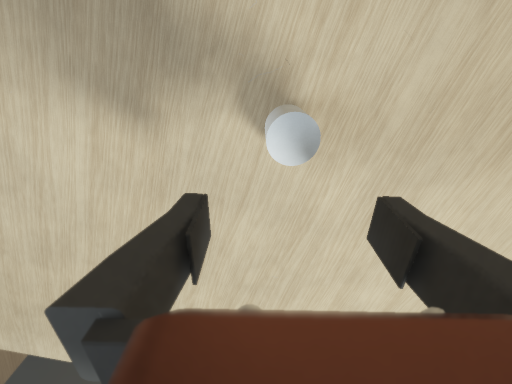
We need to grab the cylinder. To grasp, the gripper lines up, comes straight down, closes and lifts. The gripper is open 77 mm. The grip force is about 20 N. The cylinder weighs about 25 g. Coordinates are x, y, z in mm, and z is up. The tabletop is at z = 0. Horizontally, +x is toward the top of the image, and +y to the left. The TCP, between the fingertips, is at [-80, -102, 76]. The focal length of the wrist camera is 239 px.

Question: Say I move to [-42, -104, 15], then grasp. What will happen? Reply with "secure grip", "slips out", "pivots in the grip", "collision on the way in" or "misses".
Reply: secure grip

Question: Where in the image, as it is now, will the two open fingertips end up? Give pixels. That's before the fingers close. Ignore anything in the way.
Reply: [224, 113] and [346, 115]

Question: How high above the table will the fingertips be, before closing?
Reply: 15 mm

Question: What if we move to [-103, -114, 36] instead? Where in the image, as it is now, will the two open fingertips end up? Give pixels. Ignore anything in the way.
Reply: [240, 214] and [355, 215]

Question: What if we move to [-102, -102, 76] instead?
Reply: [213, 252] and [362, 254]
